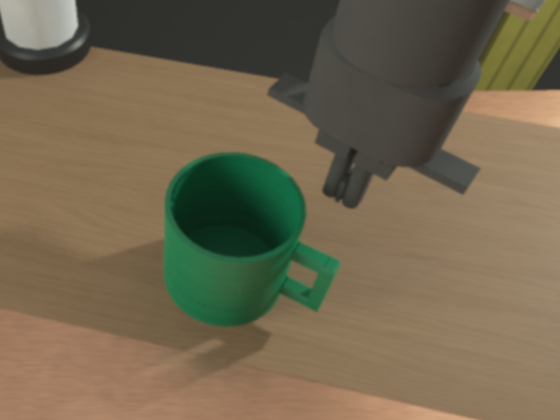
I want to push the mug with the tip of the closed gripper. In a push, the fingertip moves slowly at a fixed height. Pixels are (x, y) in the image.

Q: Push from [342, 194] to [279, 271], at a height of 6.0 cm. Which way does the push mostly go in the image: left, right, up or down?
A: down

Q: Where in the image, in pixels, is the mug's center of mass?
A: [235, 251]

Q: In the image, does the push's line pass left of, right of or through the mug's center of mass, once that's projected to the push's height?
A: Right of it

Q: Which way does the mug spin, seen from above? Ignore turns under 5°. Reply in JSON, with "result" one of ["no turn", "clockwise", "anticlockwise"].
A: {"result": "clockwise"}
